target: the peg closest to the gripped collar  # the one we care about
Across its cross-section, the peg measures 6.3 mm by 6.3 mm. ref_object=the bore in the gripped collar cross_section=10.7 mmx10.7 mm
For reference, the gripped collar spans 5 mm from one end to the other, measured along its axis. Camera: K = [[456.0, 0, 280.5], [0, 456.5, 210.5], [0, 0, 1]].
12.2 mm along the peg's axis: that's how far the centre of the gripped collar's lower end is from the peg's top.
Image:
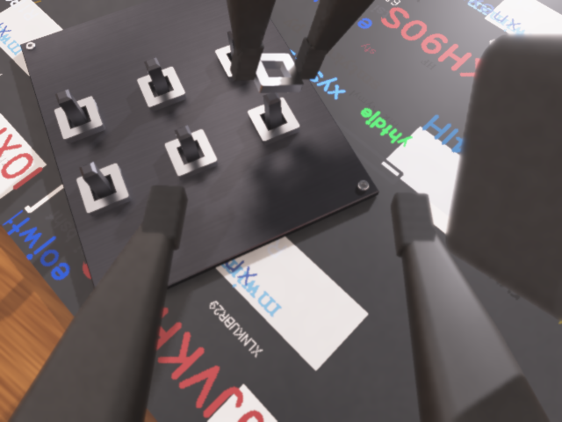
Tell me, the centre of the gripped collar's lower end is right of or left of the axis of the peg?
right
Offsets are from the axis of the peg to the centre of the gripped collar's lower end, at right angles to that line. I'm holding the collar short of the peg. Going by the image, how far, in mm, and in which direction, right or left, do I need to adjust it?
1 mm, left
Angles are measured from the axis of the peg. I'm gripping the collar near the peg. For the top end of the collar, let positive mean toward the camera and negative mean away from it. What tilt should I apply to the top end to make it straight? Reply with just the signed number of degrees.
10
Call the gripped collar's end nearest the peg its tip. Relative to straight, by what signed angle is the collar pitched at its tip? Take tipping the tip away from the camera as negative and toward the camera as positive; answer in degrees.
+10°
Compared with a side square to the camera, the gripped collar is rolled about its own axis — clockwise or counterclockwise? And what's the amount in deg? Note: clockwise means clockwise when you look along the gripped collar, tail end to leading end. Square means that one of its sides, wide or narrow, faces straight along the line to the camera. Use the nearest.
counterclockwise, 31°
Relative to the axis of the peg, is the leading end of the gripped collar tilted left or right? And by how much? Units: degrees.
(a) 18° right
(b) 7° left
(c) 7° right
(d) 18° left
d
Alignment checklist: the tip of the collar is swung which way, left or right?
left
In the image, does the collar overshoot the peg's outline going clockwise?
Yes.
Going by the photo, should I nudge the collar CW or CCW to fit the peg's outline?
Nudge it 7° CCW.
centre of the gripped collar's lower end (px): (273, 77)
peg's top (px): (272, 96)
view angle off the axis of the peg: 38°
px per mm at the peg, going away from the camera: 1.8
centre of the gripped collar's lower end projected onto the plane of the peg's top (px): (274, 95)
